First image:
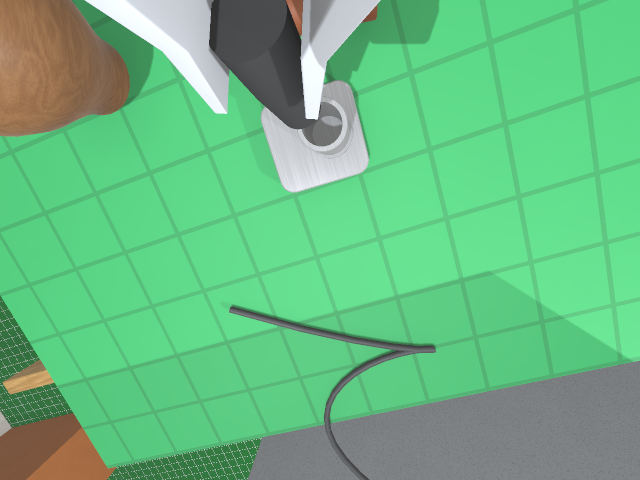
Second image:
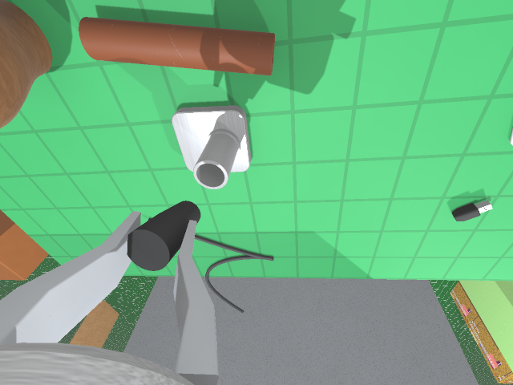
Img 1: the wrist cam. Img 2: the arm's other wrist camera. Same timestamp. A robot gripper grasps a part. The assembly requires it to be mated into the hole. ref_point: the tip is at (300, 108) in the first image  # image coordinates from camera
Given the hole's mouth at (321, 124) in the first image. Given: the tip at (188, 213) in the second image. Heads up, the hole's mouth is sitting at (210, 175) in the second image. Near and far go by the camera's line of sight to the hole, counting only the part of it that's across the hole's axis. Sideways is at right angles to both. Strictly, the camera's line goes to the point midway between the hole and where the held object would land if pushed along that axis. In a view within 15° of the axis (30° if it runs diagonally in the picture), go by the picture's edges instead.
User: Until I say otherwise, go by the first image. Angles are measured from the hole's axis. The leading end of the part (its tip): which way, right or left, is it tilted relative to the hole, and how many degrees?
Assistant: Right, 8°

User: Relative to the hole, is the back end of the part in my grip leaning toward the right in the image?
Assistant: No

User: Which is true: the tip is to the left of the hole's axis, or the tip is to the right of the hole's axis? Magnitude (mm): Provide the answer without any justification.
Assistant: Left, 3.7 mm

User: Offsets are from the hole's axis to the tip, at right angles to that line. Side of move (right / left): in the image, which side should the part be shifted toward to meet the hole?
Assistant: Right

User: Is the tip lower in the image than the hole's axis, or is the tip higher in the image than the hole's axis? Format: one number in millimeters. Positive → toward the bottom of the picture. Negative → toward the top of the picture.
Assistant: -0.4

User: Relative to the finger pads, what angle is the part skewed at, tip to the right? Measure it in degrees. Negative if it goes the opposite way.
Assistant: +15

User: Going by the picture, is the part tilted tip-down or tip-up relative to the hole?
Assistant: tip-down

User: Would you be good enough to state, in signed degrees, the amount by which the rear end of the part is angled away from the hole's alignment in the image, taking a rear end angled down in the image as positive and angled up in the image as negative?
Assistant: -18°
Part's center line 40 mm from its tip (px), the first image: (253, 32)
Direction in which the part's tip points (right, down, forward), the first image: [0.23, 0.06, 0.97]
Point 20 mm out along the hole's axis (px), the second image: (203, 191)
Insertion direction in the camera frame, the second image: [0.08, -0.65, 0.76]
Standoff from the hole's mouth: 44.0 mm
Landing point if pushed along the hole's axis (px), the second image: (205, 174)
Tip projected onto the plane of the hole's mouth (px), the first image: (314, 123)
